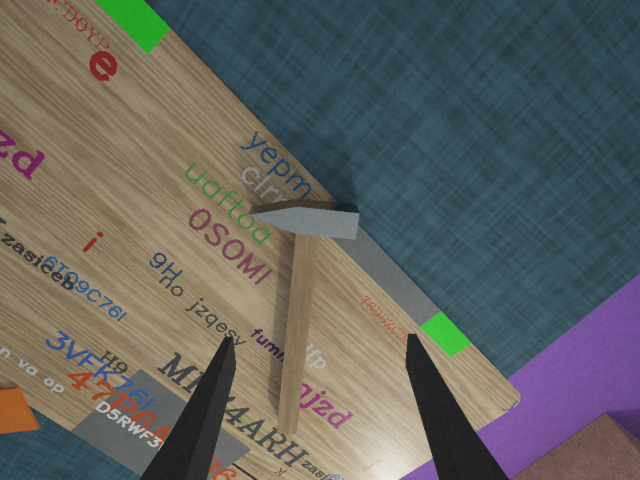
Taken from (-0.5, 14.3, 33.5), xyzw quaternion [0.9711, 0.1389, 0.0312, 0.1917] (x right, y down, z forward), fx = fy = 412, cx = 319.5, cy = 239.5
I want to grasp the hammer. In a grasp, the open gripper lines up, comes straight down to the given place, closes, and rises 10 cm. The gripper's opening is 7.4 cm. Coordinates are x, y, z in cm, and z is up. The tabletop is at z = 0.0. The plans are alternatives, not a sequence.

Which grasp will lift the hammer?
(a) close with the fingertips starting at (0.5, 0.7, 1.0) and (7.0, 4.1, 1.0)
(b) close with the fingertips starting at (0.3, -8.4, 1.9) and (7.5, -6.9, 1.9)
(a)

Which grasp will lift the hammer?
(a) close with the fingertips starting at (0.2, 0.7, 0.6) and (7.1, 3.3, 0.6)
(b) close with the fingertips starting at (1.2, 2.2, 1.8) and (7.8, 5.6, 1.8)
(a)

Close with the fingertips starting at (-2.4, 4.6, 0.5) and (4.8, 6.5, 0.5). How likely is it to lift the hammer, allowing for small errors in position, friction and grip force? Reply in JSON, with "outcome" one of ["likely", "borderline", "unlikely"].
{"outcome": "unlikely"}

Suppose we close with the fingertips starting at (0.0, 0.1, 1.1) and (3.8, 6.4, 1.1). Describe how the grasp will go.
It's held firmly, and lifts cleanly.

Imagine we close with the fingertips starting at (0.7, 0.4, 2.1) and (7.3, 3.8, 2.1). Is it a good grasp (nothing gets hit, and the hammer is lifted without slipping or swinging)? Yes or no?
No

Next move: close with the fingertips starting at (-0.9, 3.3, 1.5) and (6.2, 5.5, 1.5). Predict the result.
A finger hits the hammer on the way in.
